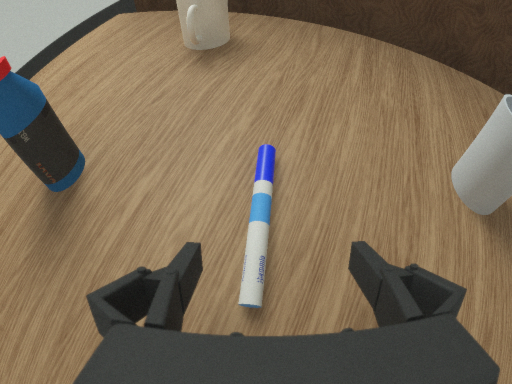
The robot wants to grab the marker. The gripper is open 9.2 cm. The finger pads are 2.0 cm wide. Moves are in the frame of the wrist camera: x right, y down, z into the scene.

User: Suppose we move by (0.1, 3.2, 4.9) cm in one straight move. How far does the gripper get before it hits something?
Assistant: About 3.5 cm

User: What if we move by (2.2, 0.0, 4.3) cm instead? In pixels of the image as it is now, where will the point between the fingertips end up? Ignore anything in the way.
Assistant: (300, 243)

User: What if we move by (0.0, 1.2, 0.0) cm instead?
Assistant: (276, 276)

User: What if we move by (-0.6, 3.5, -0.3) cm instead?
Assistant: (266, 313)

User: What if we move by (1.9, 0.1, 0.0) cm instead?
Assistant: (307, 258)

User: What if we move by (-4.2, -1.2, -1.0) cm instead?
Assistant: (205, 241)
